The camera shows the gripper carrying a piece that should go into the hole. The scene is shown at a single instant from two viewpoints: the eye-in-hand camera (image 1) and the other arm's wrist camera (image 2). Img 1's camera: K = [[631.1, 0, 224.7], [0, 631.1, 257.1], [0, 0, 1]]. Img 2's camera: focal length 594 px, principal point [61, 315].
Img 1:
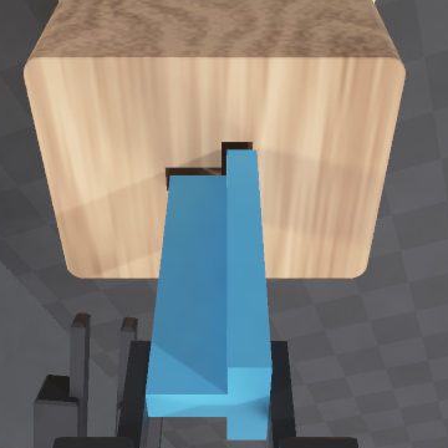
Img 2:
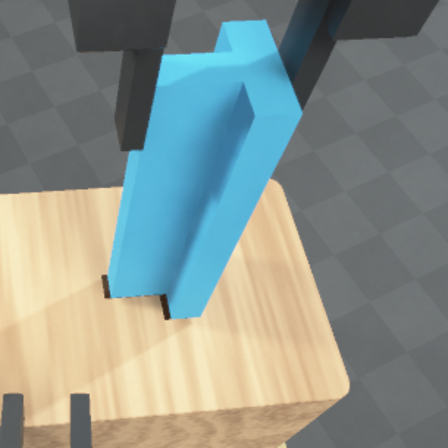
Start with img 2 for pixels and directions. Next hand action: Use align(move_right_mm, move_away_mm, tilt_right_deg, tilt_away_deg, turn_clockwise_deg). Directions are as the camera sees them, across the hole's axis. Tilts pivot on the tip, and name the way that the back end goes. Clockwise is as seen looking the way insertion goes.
align(-1.8, 0.5, 0, 0, 0)
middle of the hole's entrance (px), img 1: [208, 179]
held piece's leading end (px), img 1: [213, 186]
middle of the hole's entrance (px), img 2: [144, 283]
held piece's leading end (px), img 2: [150, 283]
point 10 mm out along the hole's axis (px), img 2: [149, 266]
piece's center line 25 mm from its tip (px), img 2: [165, 236]
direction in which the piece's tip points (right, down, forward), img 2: [-0.02, 0.46, 0.89]
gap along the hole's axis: 2.1 mm
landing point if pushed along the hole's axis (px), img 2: [149, 286]
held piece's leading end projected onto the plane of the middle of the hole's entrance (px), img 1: [213, 182]
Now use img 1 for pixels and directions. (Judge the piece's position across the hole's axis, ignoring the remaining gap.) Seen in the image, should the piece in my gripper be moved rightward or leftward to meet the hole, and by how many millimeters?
Leftward, 1.5 mm
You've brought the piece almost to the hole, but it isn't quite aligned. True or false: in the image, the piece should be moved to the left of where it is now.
True
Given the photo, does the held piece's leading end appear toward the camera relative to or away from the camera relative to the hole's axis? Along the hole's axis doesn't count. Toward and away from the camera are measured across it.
away
